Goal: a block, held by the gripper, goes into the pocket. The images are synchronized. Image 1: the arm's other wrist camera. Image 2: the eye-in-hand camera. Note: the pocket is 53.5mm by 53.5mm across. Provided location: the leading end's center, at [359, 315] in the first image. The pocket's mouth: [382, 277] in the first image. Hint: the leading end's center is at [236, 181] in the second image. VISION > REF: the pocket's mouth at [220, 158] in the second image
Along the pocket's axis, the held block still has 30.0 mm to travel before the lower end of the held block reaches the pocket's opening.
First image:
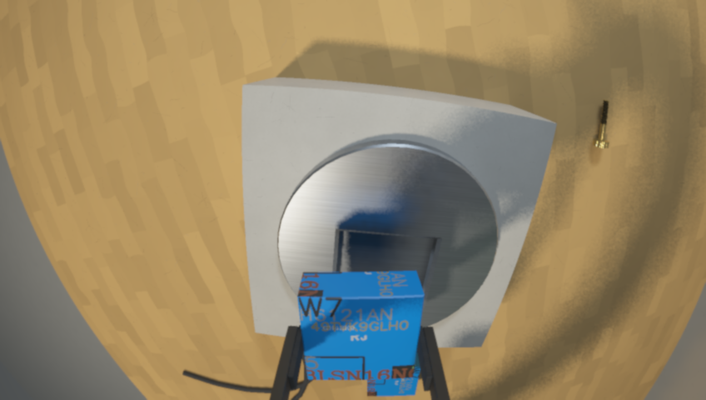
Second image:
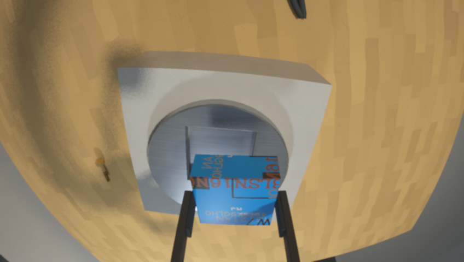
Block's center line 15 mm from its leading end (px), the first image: [360, 335]
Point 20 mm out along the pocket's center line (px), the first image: [384, 300]
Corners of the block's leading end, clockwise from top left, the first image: [304, 272], [414, 271], [406, 349], [312, 351]
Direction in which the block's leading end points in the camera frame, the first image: [-0.02, -0.32, 0.95]
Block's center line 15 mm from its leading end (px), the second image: [235, 198]
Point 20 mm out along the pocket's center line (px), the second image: [219, 174]
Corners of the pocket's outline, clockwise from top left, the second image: [187, 127], [257, 133], [248, 183], [189, 178]
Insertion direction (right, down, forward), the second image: [0.00, -0.51, 0.86]
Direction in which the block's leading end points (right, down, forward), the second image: [0.04, -0.57, 0.82]
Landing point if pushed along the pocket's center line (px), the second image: [235, 156]
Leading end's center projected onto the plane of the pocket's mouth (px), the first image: [360, 279]
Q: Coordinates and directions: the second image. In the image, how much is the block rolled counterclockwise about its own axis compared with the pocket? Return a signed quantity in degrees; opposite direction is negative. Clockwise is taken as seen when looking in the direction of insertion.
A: 5
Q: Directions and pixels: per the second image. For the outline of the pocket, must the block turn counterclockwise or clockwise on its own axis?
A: Clockwise
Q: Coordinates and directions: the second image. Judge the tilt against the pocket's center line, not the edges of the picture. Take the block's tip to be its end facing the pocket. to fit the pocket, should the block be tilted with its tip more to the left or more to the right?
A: left
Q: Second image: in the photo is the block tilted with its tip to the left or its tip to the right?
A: right
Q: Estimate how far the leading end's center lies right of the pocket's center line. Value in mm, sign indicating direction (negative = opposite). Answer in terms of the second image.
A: 12.7
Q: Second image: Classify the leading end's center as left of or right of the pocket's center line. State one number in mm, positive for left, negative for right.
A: -12.7
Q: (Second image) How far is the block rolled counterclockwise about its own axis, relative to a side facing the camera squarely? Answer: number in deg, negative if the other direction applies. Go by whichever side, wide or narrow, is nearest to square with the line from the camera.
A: 2
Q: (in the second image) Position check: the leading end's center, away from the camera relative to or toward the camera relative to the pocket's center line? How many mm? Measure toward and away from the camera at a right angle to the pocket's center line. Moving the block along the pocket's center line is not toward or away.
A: 2.4 mm toward
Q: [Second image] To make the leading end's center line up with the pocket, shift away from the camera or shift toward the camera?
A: Away
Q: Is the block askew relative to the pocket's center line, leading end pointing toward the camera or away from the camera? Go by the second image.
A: Toward
